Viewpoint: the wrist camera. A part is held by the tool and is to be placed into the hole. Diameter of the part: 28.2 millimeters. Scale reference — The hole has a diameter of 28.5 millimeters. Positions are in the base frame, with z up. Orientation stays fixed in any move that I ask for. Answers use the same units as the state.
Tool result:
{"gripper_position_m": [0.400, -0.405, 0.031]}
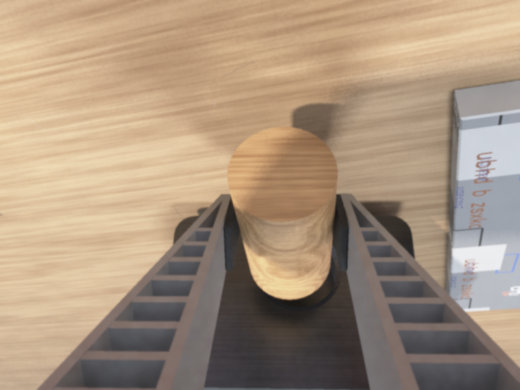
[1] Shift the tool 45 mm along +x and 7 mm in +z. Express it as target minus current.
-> [0.045, 0.000, 0.007]
